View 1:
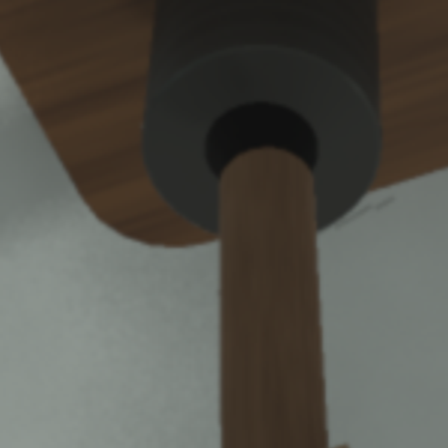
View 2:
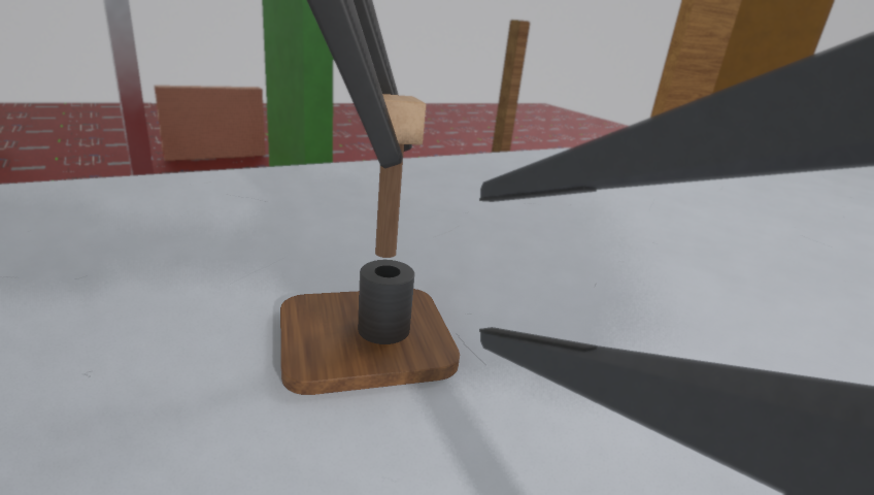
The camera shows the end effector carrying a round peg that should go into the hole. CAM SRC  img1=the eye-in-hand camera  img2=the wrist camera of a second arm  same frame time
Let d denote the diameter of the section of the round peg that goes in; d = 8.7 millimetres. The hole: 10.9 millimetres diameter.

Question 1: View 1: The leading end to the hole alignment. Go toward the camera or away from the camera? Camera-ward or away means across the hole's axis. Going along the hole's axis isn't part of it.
away

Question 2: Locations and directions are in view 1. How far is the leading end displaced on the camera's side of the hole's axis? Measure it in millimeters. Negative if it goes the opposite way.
1.4

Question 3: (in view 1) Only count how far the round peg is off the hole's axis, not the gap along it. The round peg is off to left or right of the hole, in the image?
Right

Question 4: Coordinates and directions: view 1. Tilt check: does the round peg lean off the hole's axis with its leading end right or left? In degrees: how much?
2° left

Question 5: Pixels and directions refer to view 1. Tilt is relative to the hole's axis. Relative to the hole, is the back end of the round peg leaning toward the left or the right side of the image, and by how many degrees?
Toward the right side, 2 degrees

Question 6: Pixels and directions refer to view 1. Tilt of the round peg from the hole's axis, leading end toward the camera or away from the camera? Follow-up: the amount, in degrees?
0°

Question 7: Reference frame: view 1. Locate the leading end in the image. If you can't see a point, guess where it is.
(266, 186)

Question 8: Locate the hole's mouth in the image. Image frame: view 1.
(261, 149)

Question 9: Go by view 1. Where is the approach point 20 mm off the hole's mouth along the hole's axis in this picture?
(256, 281)

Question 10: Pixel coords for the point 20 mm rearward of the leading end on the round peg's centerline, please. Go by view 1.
(270, 325)

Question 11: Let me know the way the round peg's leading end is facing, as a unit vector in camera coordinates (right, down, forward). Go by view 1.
[-0.01, -0.67, 0.74]

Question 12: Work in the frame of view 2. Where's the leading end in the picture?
(385, 253)

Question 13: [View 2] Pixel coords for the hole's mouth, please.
(387, 271)

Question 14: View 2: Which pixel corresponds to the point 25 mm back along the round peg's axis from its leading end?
(389, 195)

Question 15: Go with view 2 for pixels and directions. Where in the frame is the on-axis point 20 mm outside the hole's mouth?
(390, 227)

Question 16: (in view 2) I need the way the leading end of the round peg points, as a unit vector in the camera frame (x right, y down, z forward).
[-0.10, 0.92, 0.38]

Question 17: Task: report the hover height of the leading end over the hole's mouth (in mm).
7.8

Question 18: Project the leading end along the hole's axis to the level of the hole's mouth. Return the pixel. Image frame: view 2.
(384, 270)

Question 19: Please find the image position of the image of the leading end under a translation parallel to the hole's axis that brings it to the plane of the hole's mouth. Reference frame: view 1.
(268, 138)

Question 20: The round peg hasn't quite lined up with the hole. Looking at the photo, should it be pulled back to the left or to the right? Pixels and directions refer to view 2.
It should be pulled back to the right.

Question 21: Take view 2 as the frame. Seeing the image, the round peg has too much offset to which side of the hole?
The left
